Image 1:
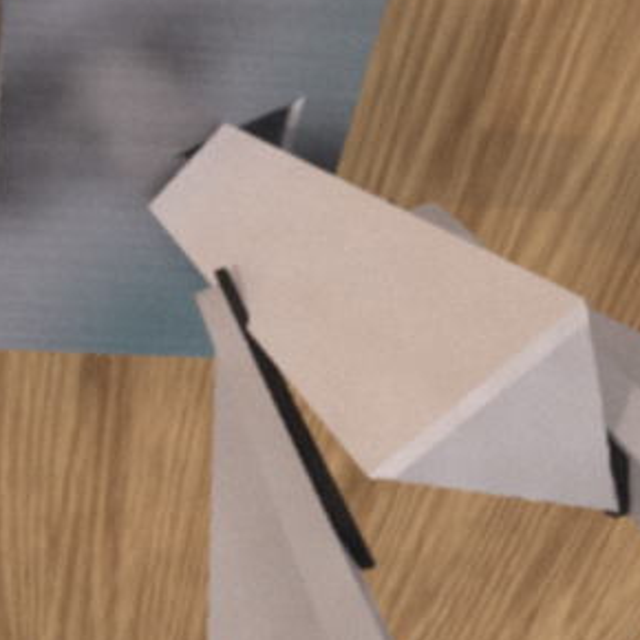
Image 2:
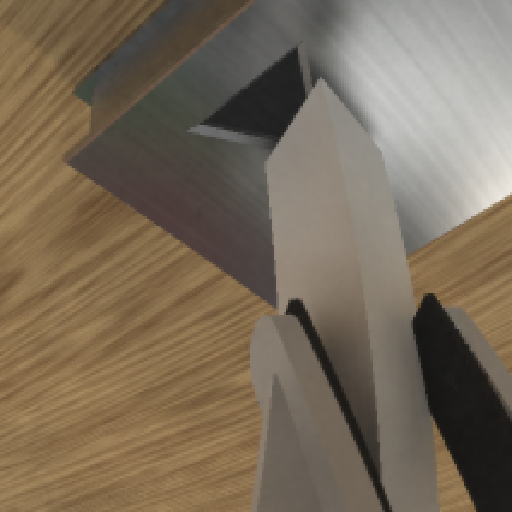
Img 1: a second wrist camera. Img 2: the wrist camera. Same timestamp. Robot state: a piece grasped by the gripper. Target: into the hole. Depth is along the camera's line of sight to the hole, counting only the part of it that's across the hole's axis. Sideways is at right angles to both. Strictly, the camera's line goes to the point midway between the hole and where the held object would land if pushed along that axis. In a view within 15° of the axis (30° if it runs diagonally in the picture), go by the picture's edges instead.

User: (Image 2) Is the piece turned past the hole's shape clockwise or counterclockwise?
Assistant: counterclockwise
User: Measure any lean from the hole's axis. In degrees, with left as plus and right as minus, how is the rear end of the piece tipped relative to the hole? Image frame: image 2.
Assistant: +2.9°
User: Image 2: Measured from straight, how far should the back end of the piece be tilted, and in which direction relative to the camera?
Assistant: 4.9°, toward the camera
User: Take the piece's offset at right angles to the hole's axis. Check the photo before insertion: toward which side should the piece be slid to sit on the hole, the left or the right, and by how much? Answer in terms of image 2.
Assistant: The left, 6.6 mm
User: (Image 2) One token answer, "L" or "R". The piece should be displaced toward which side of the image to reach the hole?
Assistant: L
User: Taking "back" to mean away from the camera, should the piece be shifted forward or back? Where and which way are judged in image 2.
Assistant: forward
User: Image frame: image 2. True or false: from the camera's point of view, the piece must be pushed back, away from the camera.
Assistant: False
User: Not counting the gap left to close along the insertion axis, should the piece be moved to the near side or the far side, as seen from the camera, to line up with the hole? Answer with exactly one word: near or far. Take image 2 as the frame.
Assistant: near
